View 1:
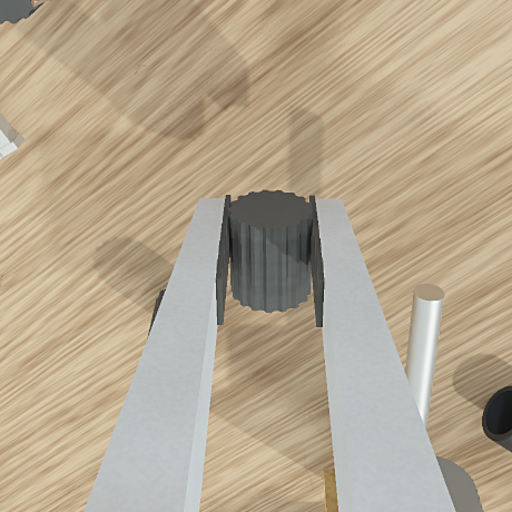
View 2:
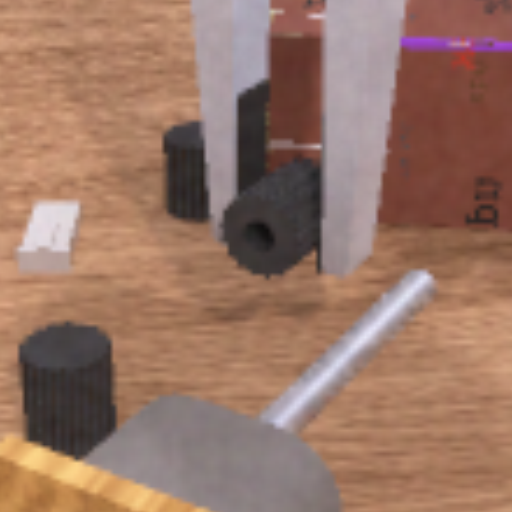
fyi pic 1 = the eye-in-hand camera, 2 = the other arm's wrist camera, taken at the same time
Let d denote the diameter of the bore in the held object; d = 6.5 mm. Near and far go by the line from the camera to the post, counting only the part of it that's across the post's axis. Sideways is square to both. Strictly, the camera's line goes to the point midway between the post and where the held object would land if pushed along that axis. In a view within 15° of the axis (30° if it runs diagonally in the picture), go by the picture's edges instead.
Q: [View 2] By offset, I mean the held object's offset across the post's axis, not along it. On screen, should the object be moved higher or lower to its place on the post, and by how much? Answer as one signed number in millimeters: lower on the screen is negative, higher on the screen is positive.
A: -25.5 mm

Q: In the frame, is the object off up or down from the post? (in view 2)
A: up

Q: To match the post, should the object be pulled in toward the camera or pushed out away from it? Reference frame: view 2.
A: Pulled in

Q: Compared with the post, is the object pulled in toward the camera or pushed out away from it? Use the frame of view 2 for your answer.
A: Pushed out

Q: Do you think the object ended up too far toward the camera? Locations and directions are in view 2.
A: No

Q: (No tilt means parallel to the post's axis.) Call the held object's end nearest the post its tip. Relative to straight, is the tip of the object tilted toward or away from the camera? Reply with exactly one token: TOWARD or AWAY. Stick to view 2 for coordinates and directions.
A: TOWARD

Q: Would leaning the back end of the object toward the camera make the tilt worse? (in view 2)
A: No

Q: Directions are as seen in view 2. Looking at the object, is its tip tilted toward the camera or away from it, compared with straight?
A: toward
